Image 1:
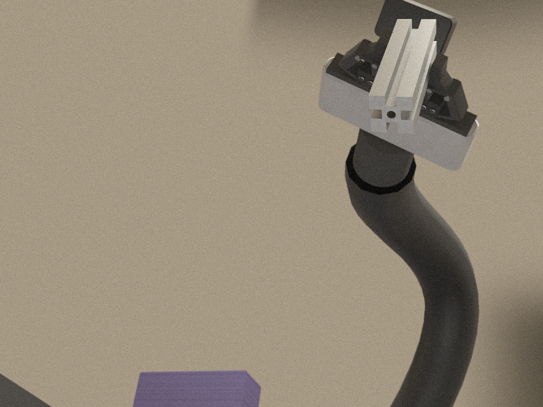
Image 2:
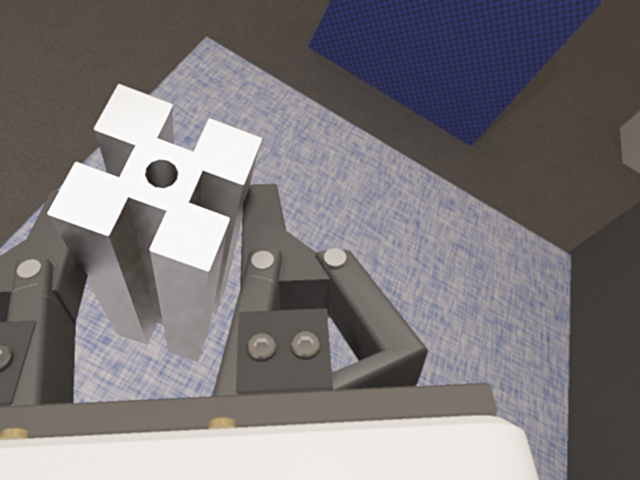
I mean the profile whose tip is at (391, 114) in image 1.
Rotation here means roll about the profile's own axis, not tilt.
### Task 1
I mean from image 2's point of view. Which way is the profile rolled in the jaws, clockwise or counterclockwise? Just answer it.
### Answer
clockwise
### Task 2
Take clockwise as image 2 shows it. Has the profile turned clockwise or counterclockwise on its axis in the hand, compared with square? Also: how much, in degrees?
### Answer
clockwise, 19.7 degrees
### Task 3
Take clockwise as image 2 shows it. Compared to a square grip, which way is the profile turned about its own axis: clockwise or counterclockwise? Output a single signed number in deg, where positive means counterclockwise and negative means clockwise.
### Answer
-19.7
